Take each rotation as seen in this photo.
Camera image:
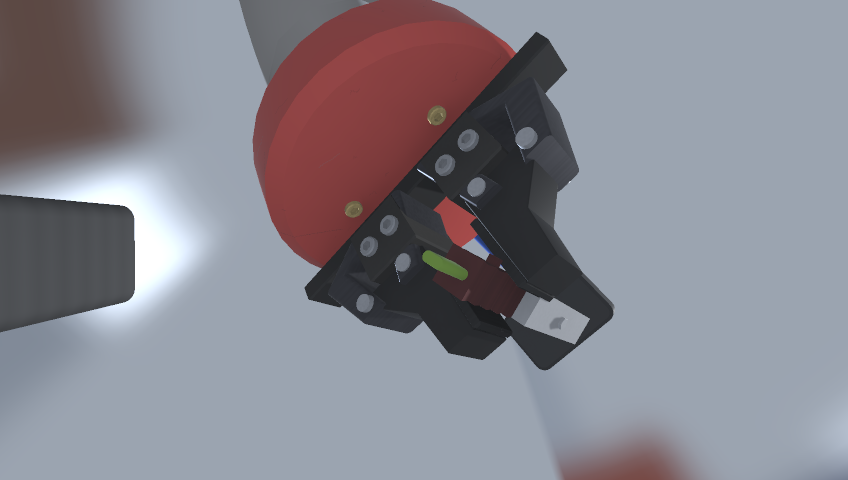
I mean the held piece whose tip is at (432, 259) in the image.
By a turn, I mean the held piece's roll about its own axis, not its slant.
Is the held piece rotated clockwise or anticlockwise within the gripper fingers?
Anticlockwise
